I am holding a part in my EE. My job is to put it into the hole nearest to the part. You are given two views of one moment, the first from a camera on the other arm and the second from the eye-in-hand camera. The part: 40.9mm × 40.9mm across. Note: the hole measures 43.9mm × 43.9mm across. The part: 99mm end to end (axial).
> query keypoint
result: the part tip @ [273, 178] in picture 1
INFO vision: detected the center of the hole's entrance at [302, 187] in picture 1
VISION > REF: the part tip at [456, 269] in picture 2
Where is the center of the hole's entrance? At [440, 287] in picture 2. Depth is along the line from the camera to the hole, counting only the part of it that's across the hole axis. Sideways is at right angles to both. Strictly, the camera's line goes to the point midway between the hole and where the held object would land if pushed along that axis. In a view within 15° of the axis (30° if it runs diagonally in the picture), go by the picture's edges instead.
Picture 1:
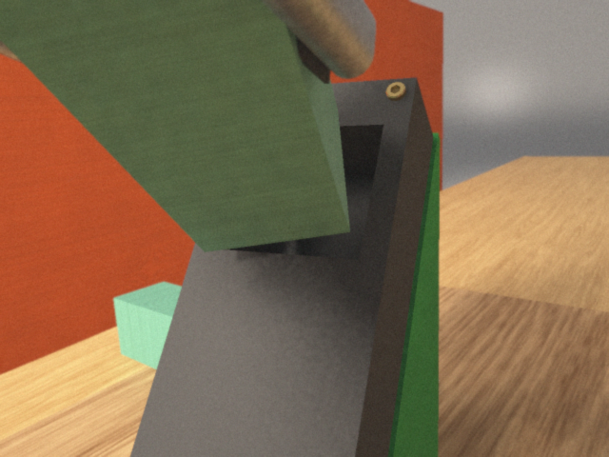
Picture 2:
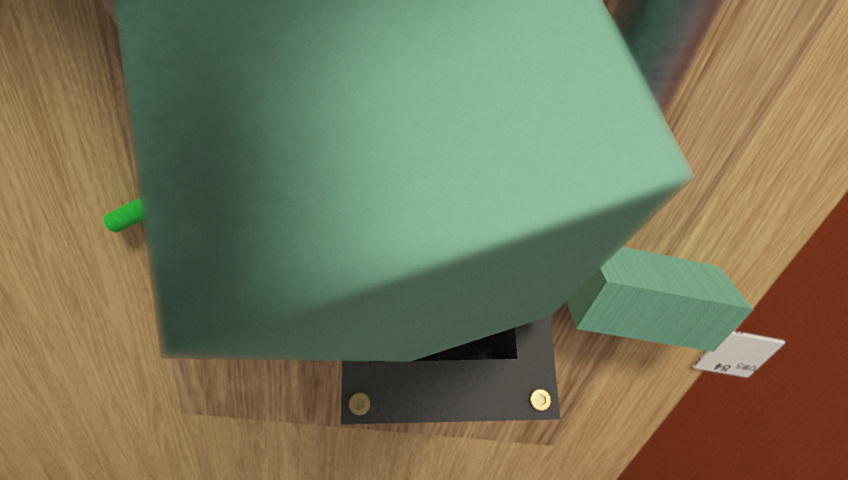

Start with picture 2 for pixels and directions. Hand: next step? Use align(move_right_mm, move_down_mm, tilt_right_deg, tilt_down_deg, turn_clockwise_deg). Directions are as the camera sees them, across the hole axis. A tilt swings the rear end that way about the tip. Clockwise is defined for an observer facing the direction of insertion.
align(-4.2, 3.0, 9, -2, 16)

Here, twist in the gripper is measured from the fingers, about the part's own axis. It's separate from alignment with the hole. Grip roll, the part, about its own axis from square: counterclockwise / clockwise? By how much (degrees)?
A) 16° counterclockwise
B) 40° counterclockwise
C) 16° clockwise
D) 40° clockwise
A

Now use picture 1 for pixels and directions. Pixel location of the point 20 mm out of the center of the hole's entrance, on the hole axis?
[276, 152]

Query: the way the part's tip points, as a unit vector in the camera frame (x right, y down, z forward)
[0.21, 0.42, 0.88]

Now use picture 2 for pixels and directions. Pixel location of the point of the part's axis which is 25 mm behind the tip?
[446, 249]

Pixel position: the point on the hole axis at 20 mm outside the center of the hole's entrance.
[442, 273]

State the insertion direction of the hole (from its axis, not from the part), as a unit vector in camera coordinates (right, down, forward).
[0.00, 0.28, 0.96]

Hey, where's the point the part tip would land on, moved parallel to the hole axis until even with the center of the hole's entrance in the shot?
[454, 277]

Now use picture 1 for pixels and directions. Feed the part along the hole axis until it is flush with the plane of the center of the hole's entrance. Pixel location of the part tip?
[288, 195]

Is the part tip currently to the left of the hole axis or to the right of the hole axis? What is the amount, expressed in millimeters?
5.1 mm left
